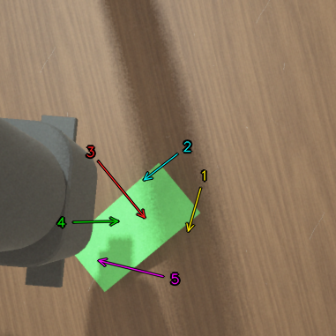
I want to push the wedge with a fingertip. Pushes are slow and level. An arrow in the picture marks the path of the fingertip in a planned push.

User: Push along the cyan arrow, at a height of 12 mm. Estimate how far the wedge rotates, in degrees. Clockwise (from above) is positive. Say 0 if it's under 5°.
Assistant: -17
